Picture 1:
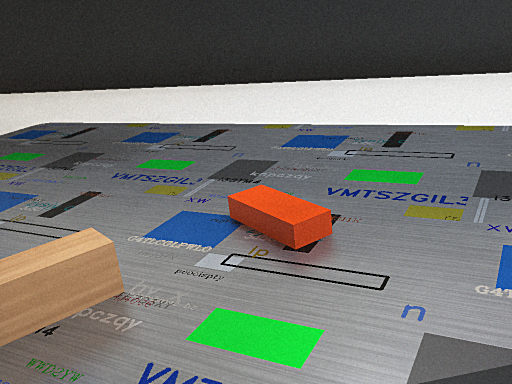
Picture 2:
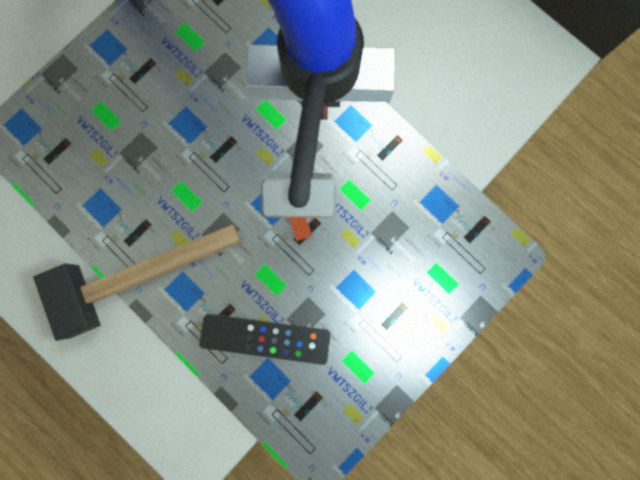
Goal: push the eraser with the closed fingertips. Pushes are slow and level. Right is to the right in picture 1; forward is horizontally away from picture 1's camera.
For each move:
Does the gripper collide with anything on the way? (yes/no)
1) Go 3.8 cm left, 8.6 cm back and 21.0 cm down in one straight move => yes
